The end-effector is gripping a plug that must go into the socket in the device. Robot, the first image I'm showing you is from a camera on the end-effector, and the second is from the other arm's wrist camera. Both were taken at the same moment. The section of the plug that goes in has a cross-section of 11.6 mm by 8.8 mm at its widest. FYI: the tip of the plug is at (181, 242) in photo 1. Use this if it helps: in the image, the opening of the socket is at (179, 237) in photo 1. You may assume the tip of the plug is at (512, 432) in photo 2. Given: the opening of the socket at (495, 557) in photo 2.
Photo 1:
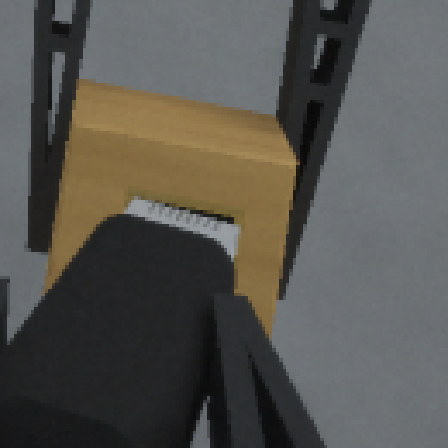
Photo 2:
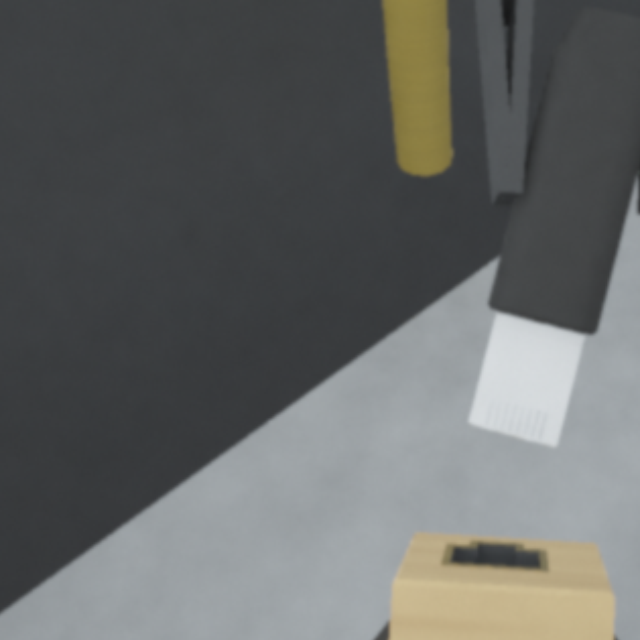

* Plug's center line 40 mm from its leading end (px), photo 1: (103, 391)
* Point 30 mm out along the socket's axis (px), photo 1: (194, 337)
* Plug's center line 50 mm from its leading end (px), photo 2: (606, 66)
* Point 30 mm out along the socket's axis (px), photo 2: (505, 339)
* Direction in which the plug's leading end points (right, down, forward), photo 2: [-0.25, 0.97, -0.02]
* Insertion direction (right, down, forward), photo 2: [-0.05, 1.00, -0.02]
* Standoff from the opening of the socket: 0.0181 m
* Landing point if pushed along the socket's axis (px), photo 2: (506, 570)
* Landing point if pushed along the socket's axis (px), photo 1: (174, 192)
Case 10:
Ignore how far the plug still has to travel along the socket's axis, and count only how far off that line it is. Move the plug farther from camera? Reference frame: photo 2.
Yes
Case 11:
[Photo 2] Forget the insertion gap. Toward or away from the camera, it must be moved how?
Away from the camera
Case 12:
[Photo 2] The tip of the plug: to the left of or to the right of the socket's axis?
Right
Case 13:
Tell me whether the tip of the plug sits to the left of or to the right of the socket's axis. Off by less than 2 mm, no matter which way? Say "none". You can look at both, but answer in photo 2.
none
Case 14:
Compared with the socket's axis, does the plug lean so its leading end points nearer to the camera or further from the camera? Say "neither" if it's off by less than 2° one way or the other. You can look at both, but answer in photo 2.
neither
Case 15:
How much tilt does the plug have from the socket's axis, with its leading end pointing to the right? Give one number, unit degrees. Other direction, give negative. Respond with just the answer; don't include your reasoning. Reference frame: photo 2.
-12
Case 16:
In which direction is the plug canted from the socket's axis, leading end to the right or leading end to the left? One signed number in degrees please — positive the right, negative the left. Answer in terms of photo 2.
-12
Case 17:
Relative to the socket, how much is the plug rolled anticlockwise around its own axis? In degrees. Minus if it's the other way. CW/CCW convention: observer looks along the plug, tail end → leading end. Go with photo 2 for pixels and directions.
-1
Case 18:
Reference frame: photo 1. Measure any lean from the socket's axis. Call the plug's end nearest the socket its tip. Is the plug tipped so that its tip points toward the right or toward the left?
Its tip points toward the right.
